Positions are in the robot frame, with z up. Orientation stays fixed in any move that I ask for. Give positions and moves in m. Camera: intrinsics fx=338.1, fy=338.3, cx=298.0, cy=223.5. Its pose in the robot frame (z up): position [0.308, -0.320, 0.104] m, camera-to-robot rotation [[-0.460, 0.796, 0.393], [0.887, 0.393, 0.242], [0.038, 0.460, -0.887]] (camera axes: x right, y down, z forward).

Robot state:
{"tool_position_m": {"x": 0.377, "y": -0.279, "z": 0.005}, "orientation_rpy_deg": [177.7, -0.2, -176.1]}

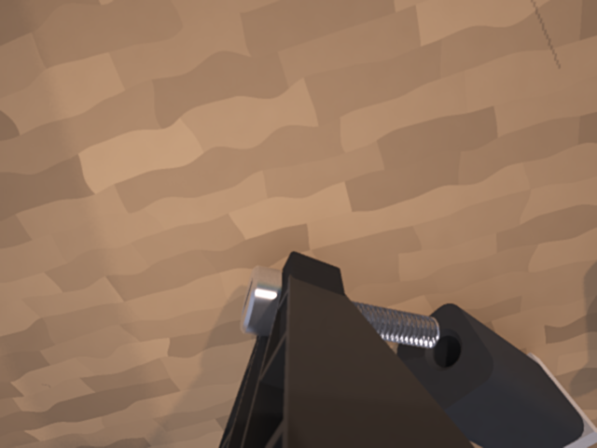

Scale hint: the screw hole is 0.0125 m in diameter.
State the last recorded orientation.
[177.7, -0.2, -176.1]
